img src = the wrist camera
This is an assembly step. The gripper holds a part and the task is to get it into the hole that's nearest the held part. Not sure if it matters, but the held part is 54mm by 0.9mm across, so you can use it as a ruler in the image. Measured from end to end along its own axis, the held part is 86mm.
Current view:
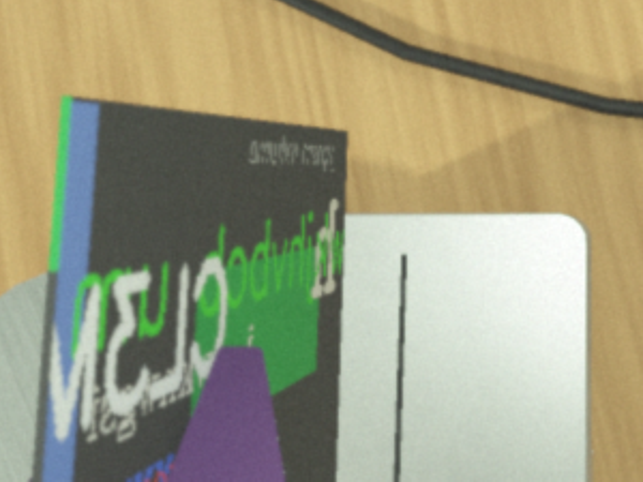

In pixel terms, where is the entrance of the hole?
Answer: (399, 403)

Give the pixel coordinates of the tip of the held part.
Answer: (339, 310)

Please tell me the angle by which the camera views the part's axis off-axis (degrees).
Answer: 17

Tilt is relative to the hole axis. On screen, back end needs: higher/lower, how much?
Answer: Higher, 3°

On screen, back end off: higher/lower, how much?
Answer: Lower, 3°

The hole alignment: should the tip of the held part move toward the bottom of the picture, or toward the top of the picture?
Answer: Down

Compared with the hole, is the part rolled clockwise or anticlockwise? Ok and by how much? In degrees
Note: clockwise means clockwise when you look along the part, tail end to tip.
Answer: 0 degrees

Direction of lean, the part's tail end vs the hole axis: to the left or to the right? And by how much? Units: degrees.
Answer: 2 degrees left
